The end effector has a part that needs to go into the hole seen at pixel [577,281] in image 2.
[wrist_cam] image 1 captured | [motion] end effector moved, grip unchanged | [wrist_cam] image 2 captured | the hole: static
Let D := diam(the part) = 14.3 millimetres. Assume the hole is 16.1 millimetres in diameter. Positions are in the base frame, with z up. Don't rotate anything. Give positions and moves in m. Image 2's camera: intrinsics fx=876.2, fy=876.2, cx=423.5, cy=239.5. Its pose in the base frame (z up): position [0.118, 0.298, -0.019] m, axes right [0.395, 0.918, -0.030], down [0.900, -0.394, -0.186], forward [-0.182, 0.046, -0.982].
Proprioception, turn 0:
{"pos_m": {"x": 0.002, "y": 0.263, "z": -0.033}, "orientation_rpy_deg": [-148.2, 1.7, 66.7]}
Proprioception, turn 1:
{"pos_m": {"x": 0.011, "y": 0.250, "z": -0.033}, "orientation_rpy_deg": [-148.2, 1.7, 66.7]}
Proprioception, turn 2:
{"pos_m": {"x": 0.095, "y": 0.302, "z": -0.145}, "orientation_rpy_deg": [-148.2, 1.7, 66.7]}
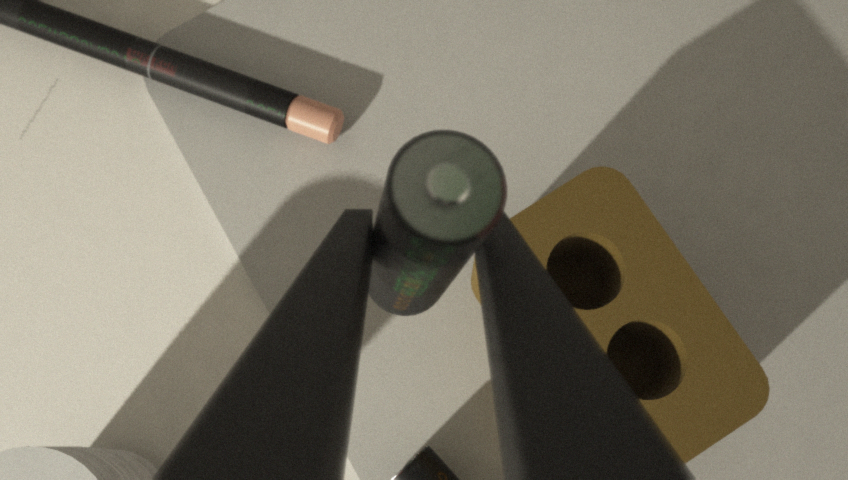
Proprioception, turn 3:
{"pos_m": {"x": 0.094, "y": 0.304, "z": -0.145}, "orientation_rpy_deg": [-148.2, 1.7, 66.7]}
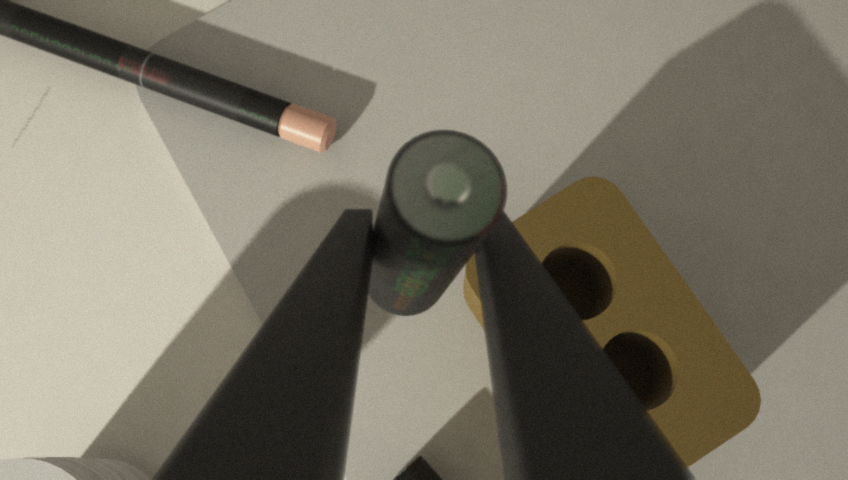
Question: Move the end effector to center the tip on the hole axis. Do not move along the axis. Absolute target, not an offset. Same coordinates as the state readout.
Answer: {"x": 0.105, "y": 0.336, "z": -0.145}
